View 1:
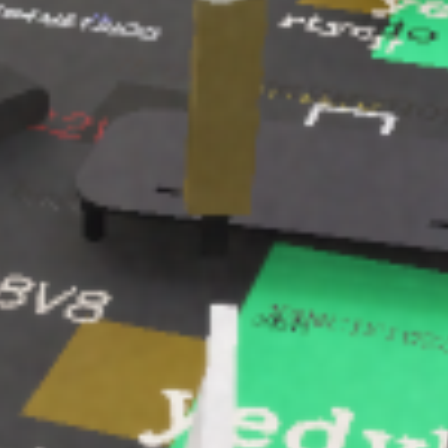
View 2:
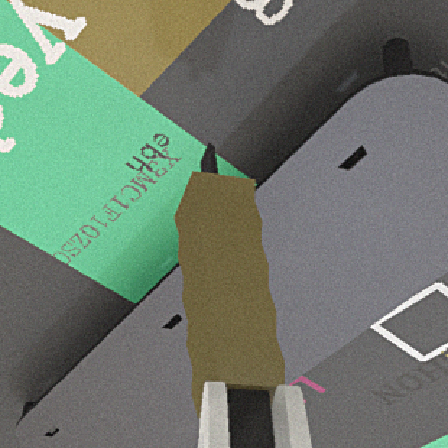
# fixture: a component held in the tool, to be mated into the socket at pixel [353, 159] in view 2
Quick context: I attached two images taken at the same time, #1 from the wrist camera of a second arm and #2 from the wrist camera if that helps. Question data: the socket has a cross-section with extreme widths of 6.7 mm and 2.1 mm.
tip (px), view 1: (212, 255)
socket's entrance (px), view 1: (169, 190)
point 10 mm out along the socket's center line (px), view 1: (167, 151)
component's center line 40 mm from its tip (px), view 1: (226, 66)
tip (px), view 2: (207, 152)
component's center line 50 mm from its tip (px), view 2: (236, 379)
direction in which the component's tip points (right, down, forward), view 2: [-0.09, -0.87, 0.48]
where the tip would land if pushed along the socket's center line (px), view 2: (207, 151)
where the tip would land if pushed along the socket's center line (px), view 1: (212, 257)
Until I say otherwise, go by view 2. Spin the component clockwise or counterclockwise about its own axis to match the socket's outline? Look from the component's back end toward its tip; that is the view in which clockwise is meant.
clockwise
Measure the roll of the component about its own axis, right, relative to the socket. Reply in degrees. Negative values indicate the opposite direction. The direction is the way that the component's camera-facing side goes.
-19
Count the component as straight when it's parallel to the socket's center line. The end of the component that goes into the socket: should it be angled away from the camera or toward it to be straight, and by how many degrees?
Away from the camera, 8°
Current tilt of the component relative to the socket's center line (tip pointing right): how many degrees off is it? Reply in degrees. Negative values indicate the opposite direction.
-7
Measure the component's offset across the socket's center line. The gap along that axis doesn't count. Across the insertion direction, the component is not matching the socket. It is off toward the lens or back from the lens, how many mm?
Toward the lens, 3.7 mm.
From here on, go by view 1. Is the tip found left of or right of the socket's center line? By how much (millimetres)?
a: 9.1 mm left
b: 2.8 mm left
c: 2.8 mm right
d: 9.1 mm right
d
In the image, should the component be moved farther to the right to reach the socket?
No
